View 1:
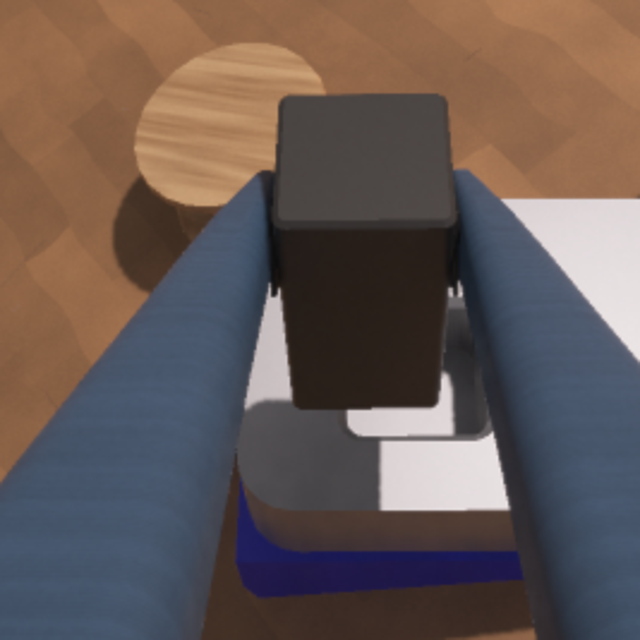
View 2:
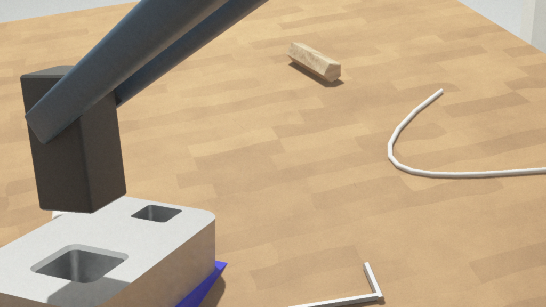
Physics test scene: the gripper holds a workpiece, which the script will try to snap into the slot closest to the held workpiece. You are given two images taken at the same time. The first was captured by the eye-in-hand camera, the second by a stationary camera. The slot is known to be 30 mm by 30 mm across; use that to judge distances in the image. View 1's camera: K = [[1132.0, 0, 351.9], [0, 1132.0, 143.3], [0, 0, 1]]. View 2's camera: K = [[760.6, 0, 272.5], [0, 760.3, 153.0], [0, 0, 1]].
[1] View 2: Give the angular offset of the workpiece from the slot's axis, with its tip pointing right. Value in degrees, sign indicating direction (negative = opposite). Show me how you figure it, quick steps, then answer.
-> Tip at [84, 202]
50 mm back along its center line: [68, 83]
If it were straight, that would be at [78, 84]
The difference has a component of 10.8 px left
At about 2.59 px/mm, that's 10.8 / 2.59 = 4.2 mm
Its tail end leans asin(4.2 / 50) = 5° that way, so its tip points right
Answer: 5

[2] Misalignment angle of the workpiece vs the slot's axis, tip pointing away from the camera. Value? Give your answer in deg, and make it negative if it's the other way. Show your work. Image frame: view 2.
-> If it were straight, the workpiece would be seen about 70° from end-on
It's seen about 73° from end-on
Its tail end leans 73 - 70 = 3° farther from the camera, so its tip points closer to the camera
Answer: -3

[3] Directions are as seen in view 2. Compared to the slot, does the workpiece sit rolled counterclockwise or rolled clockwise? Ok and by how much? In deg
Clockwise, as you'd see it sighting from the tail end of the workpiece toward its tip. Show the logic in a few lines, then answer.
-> Across its tip, its midline runs from [59, 200] to [109, 203]
Matched to the slot, that would run from [59, 200] to [109, 203]
So it's rolled about 0°
Answer: 0°

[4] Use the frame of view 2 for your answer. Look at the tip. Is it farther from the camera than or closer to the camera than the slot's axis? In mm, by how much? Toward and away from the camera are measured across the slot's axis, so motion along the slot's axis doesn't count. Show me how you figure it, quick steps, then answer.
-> View 2: tip at [84, 202], slot at [80, 262]
View 1: tip at [365, 347], slot at [415, 365]
Let g be the gap along the axis, d the offset away from view 2's camera, and s the offset to the right in view 2
s ≈ 2.8 mm
In view 2 it looks 24.7 mm out along the axis: 0.91 g + 0.41 d = 24.7
In view 1 it looks -9.6 mm across the axis (right is positive): 0.73 d + 0.68 s = -9.6
Solving: g = 34.2 mm, d = -15.8 mm
Answer: 15.8 mm closer

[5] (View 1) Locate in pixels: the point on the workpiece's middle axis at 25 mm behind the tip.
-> [364, 270]

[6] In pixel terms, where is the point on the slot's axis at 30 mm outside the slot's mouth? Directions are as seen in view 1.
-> [421, 301]

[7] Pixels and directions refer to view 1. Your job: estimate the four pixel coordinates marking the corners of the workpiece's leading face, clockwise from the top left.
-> [301, 291], [428, 290], [434, 406], [297, 407]

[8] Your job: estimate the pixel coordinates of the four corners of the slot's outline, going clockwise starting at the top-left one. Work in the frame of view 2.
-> [31, 269], [72, 244], [127, 255], [89, 282]

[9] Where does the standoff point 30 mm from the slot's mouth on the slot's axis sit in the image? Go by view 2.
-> [77, 199]

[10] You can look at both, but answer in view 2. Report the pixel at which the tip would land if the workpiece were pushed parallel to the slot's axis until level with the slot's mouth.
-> [87, 277]

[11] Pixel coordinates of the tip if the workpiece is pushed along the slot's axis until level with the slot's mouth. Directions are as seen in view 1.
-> [365, 416]
